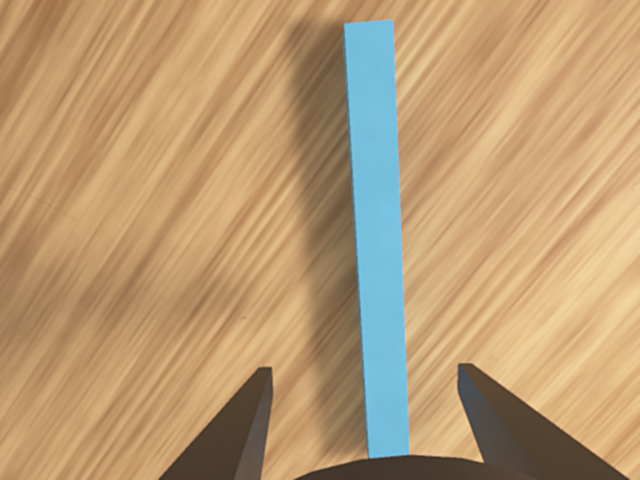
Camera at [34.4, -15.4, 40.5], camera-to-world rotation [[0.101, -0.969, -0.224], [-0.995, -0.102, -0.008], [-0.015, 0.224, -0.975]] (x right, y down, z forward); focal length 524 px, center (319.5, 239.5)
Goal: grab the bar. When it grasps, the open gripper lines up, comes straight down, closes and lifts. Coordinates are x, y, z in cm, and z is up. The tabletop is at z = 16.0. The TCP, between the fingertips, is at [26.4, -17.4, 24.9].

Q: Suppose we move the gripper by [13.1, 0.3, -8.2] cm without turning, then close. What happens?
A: The fingers miss it, and close on air.
